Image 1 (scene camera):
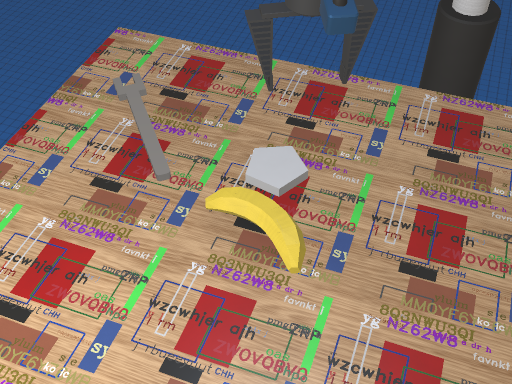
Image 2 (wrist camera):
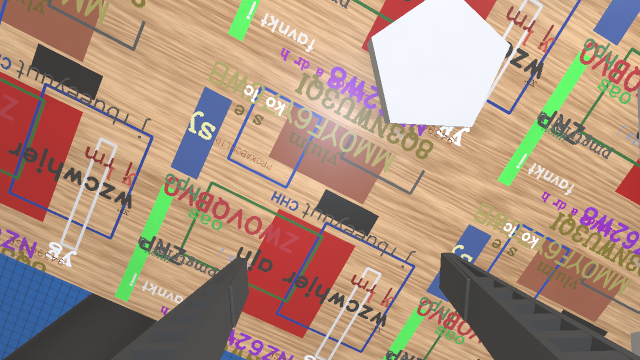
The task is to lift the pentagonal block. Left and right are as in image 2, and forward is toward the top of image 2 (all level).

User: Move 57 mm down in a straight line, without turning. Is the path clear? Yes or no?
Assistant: No
